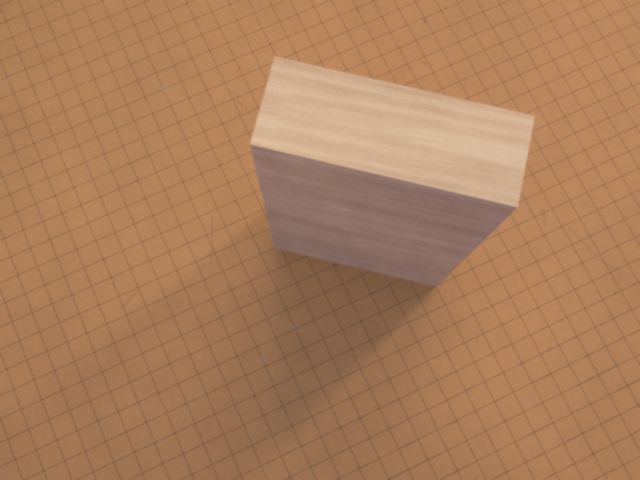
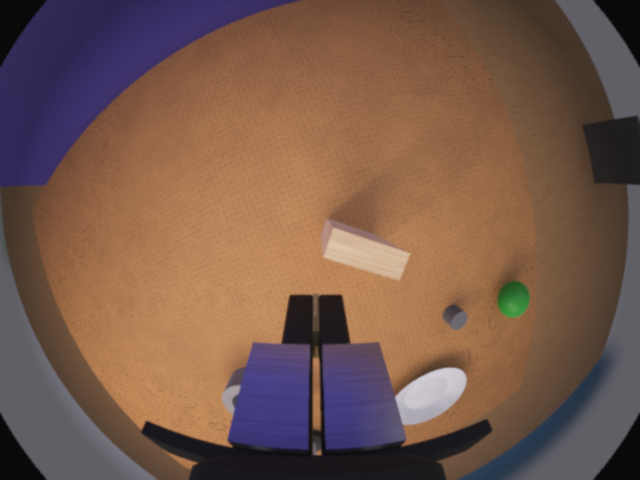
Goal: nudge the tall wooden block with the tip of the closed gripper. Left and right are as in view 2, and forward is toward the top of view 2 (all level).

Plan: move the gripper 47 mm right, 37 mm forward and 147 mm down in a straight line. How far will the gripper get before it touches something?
About 60 mm
